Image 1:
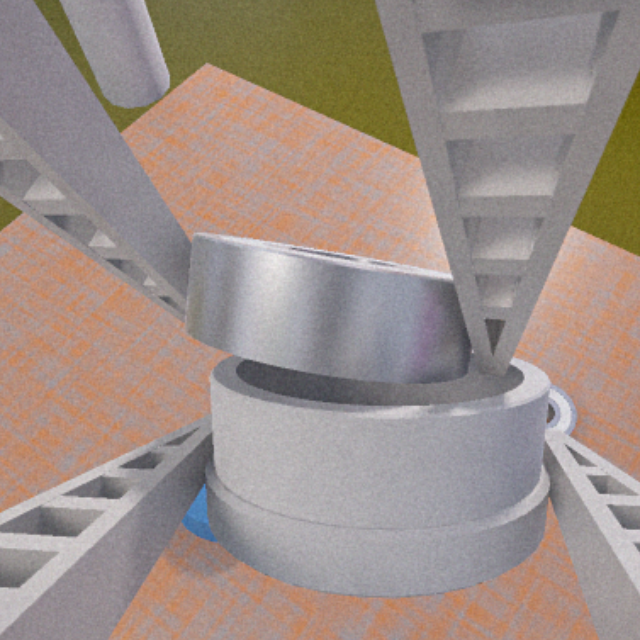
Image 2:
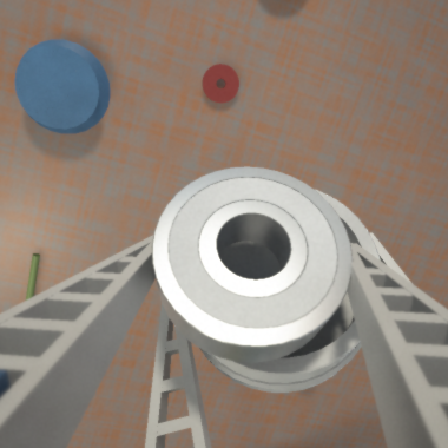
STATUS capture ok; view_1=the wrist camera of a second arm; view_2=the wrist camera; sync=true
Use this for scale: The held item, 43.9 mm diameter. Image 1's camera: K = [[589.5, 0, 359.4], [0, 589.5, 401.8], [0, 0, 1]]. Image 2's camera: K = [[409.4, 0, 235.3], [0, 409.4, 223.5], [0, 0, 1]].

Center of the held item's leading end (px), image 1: [329, 344]
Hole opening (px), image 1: [379, 366]
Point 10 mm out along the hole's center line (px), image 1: [380, 303]
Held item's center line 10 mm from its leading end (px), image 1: [339, 280]
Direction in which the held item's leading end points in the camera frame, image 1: [-0.17, 0.95, 0.26]
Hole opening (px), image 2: [278, 267]
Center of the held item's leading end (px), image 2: [247, 270]
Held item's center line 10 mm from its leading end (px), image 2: [252, 252]
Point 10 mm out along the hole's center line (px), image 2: [279, 251]
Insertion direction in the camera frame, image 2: [0.06, 0.47, 0.88]
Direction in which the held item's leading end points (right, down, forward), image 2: [-0.07, 0.51, 0.85]
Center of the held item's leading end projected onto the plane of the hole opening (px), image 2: [248, 275]
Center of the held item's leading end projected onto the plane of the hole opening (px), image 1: [329, 365]
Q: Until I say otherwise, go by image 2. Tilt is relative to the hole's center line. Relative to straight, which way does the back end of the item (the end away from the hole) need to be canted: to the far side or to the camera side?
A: Camera side
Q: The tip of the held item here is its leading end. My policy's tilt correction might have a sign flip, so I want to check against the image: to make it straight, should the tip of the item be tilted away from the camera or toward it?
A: The tip should be tilted away from the camera.
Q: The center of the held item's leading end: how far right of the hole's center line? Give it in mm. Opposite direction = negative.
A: -7.6
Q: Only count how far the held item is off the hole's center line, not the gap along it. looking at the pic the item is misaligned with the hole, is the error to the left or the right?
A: to the left
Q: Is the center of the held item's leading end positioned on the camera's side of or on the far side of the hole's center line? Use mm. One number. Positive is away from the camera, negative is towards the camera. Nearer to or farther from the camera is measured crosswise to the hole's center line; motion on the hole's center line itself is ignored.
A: -2.2
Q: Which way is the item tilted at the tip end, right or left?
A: Left
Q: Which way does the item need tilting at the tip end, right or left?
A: Right
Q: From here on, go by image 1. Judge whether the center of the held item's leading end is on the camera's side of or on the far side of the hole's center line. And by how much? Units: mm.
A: Far side, 0.5 mm
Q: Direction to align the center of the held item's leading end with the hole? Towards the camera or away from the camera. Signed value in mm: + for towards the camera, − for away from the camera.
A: 0.5
